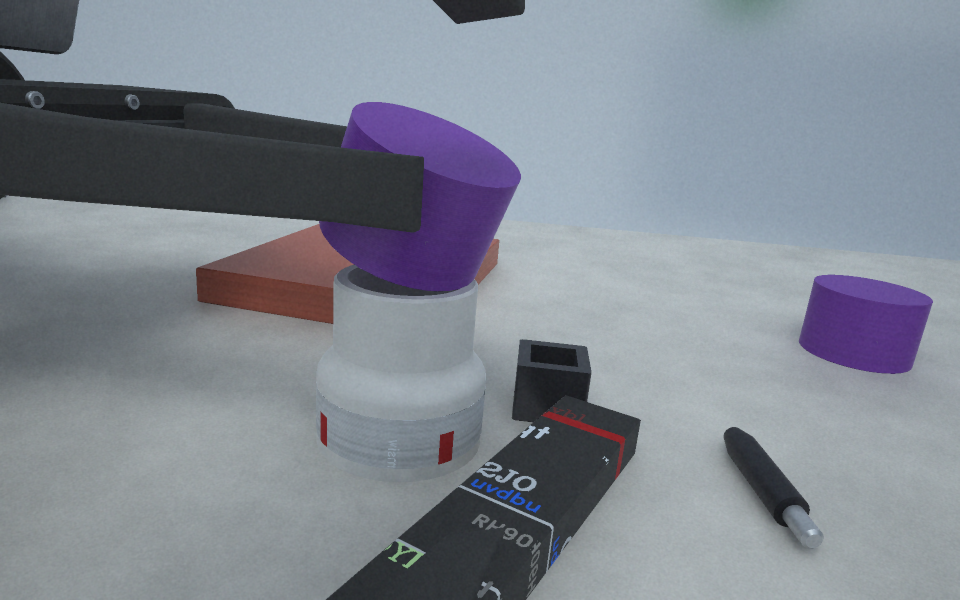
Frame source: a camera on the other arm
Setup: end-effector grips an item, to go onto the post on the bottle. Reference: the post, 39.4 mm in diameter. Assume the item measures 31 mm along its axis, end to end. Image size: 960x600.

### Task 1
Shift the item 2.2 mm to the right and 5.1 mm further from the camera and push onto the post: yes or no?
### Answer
No. That move goes the wrong way. Tilt the item's upper end 17 degrees to the left and 14 degrees further from the camera, pivoting on its bottom. Shift the item 2.2 mm to the right and 5.1 mm nearer to the camera. Then guide it straight on.
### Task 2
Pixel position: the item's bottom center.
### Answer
(400,243)
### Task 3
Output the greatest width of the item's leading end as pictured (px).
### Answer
166 px
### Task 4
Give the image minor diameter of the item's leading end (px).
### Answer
73 px
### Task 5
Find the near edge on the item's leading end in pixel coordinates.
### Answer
(391,283)
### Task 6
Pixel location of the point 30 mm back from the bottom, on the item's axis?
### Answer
(438,144)
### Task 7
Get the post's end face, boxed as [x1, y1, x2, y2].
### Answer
[336, 260, 475, 299]
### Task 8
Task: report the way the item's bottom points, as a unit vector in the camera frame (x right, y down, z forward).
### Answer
[-0.38, 0.80, 0.47]
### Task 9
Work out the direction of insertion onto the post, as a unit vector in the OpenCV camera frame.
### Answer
[-0.08, 0.95, 0.30]
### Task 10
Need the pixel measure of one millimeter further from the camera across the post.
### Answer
1.0
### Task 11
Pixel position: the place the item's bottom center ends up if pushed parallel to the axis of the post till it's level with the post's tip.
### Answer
(399,272)
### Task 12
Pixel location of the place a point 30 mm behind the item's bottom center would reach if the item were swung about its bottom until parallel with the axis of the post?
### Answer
(405,132)
